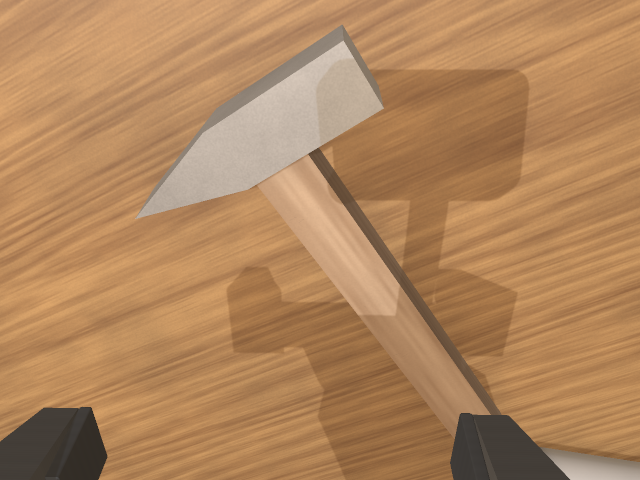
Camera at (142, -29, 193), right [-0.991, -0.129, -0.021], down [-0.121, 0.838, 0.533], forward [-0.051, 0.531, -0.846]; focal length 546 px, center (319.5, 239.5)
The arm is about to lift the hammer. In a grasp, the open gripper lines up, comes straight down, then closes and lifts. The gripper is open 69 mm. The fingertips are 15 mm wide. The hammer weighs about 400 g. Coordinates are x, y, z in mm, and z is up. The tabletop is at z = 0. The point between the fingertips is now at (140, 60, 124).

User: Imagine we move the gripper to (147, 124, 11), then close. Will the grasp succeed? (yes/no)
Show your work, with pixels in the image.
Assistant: Open fingertips: (190, 308) and (350, 310)
Their height above the table: 11 mm
Way in: a finger hits the hammer at (353, 309).
Answer: no
